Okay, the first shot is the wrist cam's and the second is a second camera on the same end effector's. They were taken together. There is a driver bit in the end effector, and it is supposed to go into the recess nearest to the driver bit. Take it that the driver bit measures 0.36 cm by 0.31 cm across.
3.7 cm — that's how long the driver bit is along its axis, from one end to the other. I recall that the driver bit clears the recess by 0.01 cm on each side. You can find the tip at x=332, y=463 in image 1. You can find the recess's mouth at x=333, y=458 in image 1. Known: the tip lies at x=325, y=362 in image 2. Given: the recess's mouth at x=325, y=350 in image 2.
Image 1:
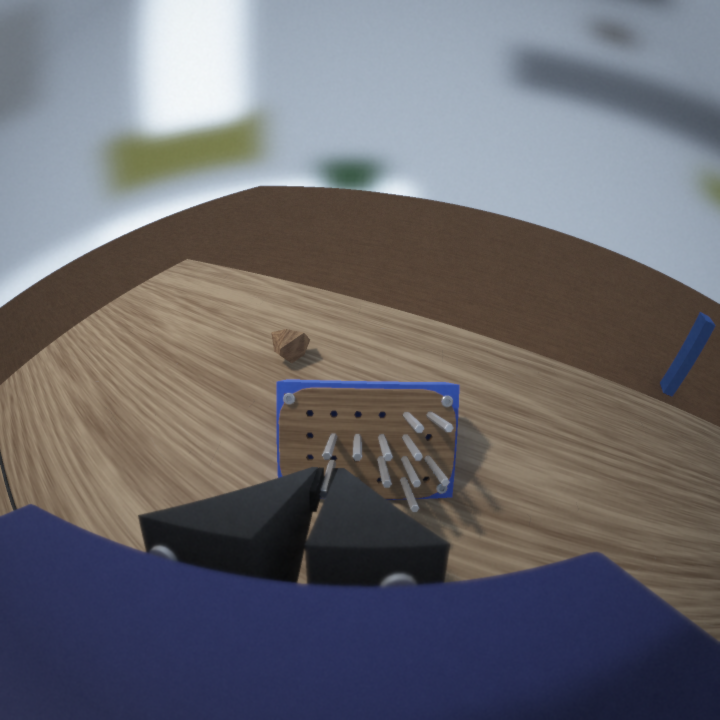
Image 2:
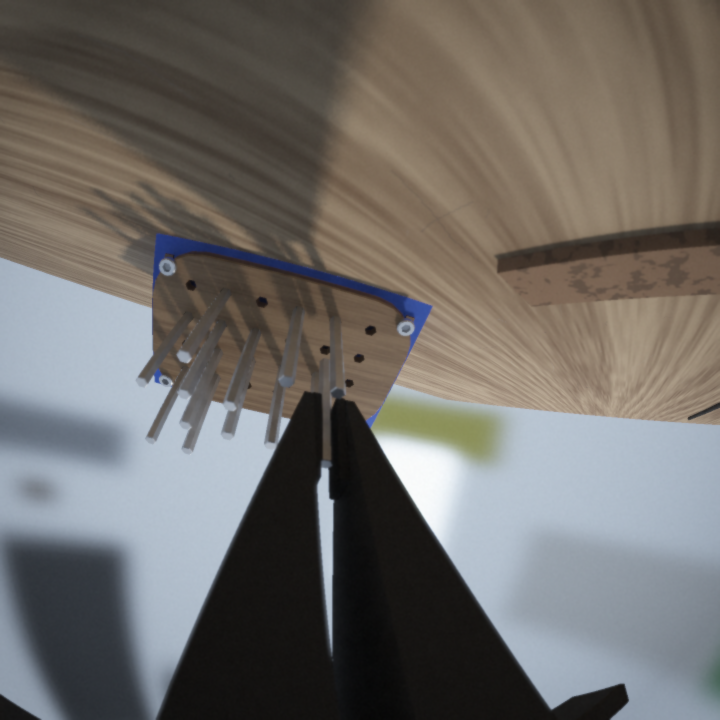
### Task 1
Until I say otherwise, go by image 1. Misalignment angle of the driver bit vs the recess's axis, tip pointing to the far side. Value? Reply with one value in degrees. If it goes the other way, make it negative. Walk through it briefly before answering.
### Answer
Tip at x=332, y=463
30 mm back along its center line: x=325, y=486
If it were straight, that would be at x=325, y=486
The difference has a component of 0.2 px to the near side
At about 2.46 px/mm, that's 0.2 / 2.46 = 0.1 mm
Its back end leans asin(0.1 / 30) = 0° that way
Final answer: 0
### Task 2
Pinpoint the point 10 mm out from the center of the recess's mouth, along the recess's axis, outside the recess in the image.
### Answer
x=331, y=464
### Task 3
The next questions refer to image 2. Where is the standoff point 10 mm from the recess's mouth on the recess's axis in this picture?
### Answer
x=325, y=368
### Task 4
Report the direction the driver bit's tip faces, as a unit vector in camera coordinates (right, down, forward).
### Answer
[-0.08, -0.57, 0.82]
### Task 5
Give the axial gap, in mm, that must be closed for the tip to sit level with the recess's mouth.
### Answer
6.8 mm
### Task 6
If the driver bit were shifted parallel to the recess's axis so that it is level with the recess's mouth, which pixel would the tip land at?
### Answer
x=325, y=349
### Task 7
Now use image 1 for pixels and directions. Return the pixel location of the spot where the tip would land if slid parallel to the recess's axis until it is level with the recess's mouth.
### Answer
x=333, y=458
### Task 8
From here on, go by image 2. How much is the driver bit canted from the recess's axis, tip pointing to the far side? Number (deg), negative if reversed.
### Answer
0
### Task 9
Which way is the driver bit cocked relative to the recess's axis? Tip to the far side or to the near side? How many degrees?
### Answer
0 deg
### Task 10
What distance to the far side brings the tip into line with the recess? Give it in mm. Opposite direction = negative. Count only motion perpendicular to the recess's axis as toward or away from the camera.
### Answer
+0.1
